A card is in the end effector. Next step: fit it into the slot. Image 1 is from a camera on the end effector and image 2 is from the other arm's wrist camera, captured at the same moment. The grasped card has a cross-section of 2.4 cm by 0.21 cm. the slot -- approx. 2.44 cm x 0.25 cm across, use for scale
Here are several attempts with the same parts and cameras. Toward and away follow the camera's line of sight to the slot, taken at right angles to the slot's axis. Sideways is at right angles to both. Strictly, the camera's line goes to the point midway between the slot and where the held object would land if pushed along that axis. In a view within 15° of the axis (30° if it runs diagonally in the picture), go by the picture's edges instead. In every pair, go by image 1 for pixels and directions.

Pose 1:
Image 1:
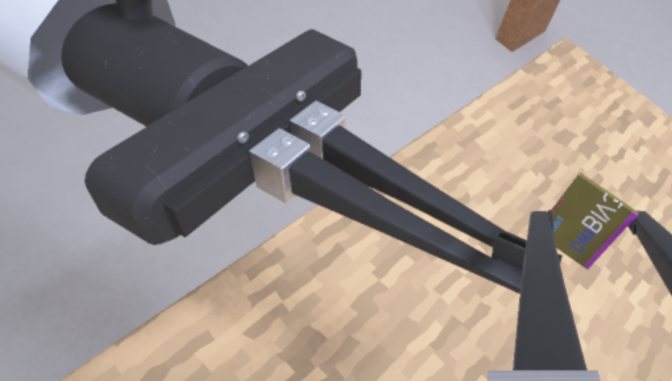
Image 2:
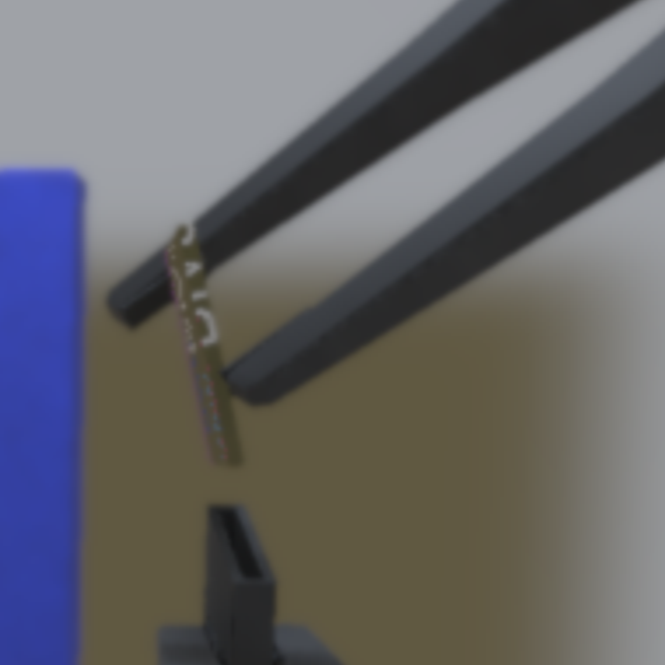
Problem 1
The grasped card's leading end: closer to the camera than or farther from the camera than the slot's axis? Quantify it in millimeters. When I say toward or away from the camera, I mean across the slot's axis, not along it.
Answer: 3 mm closer
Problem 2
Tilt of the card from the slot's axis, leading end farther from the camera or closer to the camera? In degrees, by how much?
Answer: 8 degrees closer
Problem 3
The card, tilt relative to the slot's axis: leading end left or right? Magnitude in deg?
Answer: 20 degrees left

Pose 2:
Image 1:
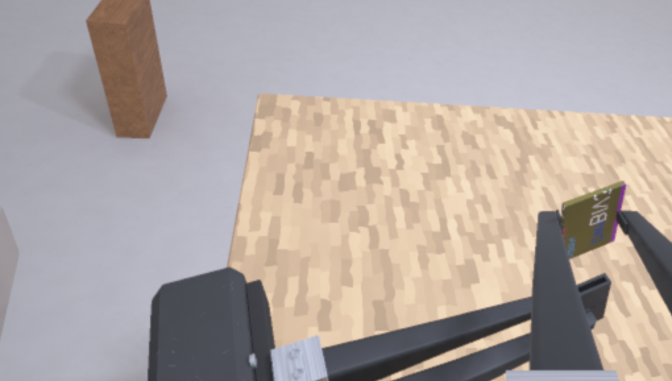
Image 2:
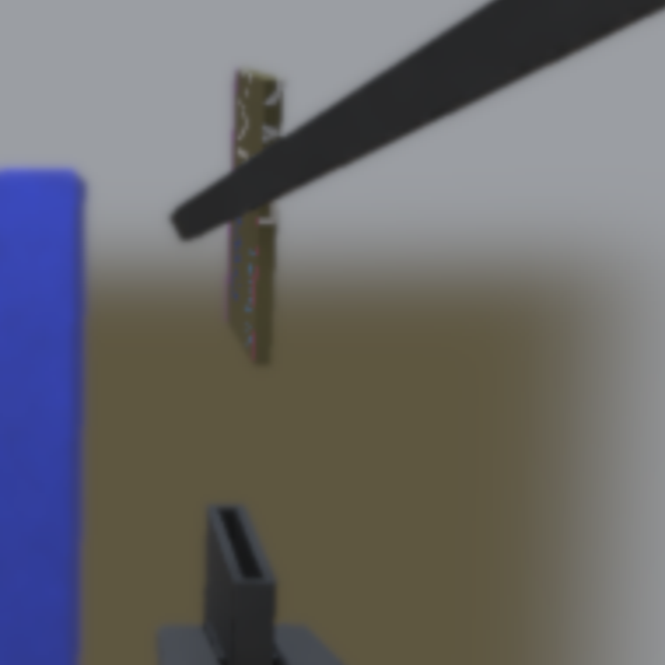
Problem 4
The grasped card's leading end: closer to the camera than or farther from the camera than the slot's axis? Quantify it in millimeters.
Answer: 0 mm
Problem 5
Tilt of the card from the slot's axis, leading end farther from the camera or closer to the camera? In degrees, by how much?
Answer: 0 degrees
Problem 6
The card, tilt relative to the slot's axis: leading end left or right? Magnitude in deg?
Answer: 0 degrees

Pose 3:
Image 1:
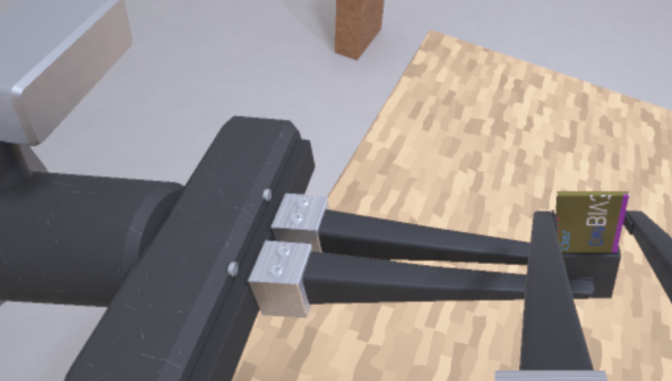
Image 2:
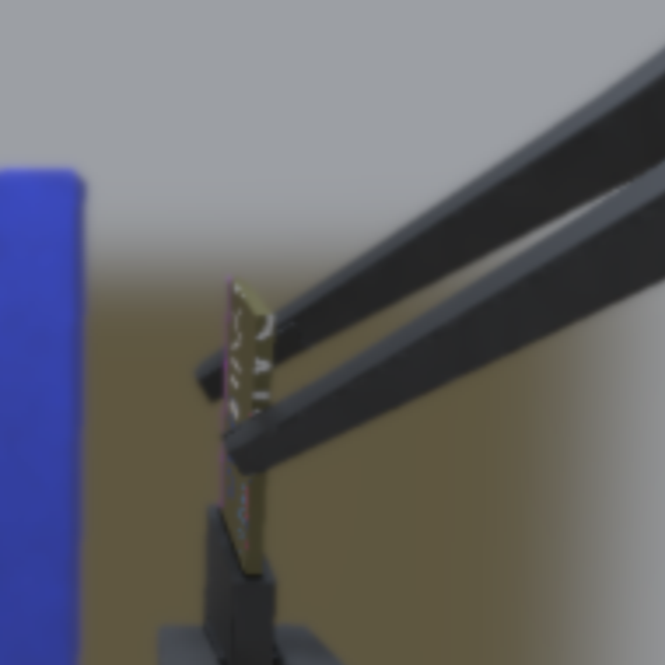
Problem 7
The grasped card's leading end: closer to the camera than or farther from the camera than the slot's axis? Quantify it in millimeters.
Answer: 0 mm
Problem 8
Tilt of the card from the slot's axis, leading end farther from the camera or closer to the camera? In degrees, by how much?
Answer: 0 degrees
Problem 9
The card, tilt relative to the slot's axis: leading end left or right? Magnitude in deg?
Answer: 0 degrees

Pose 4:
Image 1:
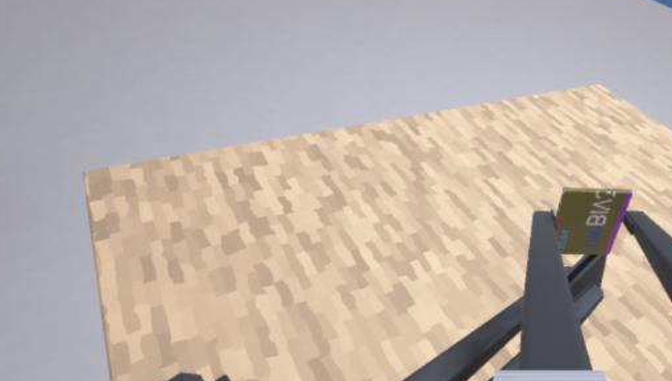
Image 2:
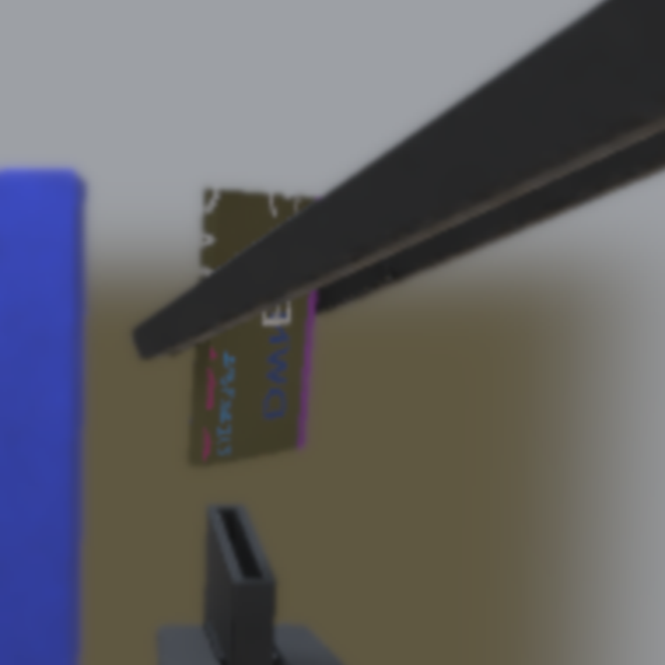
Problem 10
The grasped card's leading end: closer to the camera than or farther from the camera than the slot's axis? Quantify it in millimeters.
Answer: 4 mm closer
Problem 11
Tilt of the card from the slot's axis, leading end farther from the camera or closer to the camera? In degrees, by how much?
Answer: 6 degrees closer
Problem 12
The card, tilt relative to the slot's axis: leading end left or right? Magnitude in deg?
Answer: 7 degrees left

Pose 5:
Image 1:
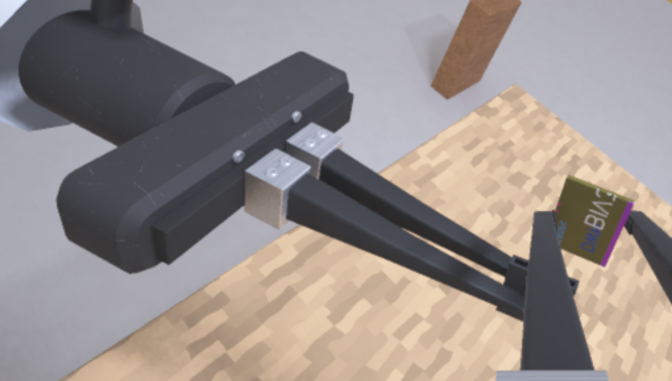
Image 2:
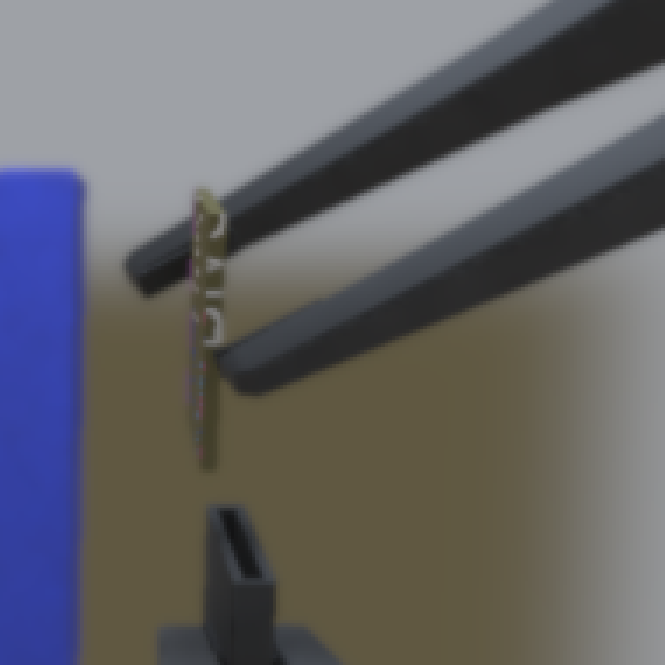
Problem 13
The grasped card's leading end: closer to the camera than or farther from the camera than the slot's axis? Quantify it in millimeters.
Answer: 4 mm farther
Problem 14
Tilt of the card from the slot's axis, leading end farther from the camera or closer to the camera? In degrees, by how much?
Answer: 0 degrees
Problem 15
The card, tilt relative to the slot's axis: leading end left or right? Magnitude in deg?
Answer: 0 degrees

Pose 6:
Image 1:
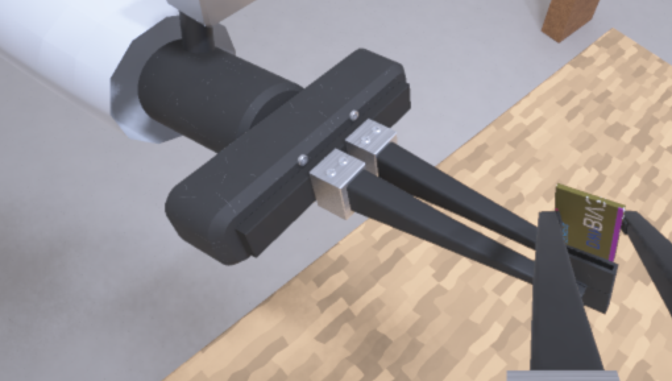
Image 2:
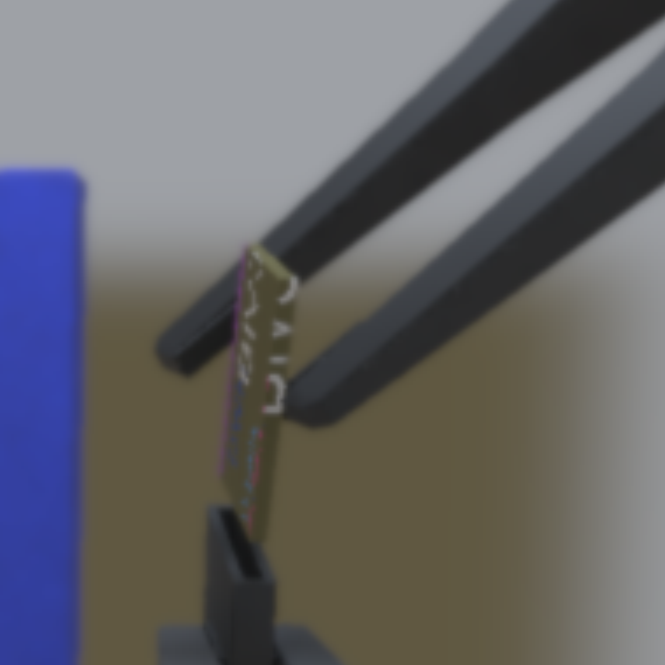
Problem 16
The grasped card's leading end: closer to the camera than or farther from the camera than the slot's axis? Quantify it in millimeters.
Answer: 0 mm
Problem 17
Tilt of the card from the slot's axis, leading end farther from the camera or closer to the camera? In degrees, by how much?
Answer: 4 degrees farther
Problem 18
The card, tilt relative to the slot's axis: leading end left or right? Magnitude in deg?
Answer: 1 degree right
